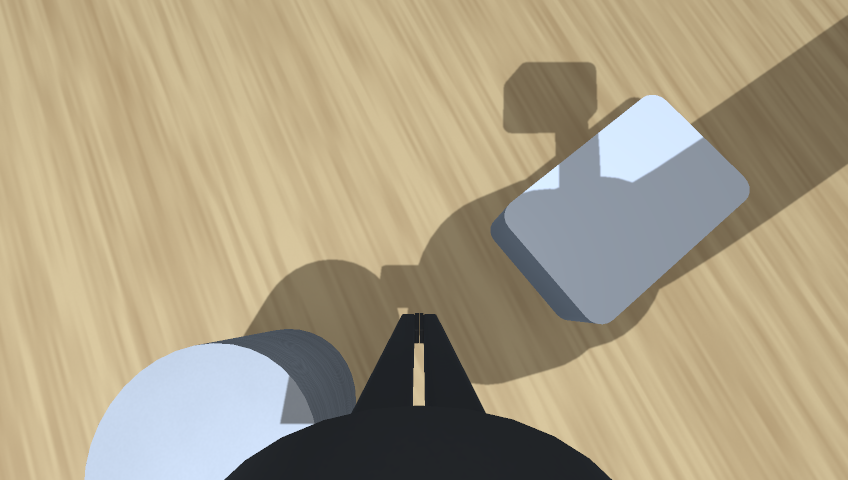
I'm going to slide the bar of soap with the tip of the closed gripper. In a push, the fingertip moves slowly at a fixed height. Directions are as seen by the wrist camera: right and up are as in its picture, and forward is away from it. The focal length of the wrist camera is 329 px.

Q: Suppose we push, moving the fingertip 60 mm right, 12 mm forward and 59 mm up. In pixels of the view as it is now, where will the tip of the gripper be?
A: (547, 185)

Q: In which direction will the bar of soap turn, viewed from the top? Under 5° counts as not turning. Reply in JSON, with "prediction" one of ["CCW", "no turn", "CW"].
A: {"prediction": "CW"}
